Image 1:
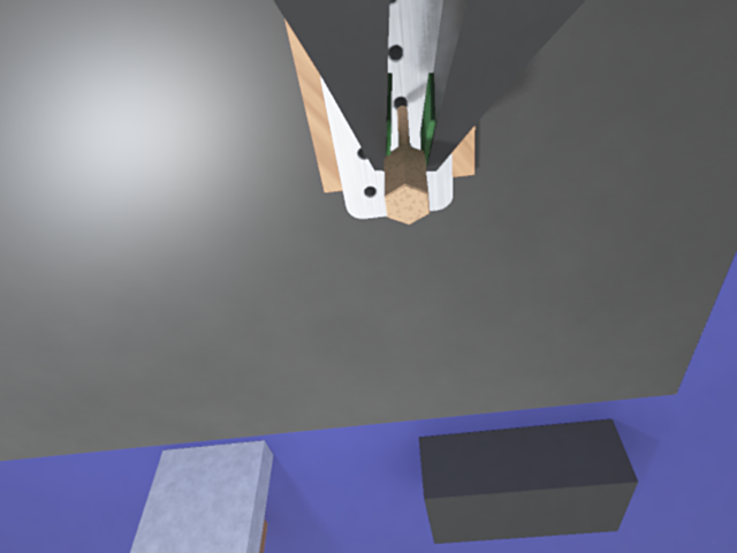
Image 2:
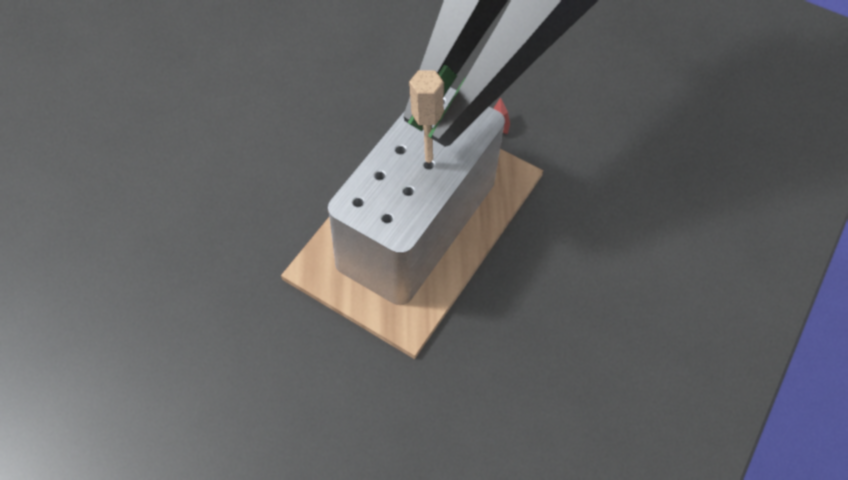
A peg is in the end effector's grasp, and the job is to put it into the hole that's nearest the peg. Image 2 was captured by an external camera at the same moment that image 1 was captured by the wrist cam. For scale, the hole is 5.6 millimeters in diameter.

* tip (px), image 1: (402, 111)
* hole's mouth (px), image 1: (400, 103)
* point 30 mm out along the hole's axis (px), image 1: (405, 140)
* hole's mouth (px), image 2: (428, 164)
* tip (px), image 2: (429, 158)
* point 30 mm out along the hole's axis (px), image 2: (430, 127)
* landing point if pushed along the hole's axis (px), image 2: (428, 165)
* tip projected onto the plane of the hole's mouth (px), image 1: (401, 105)
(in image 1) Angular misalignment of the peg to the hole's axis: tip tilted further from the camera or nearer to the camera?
nearer
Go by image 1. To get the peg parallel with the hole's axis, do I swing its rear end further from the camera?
no
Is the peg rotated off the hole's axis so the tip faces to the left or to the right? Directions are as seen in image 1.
right
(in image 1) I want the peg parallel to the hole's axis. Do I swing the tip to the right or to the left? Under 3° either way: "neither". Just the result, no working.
neither
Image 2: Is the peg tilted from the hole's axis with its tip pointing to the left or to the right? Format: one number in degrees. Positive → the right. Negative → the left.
+3
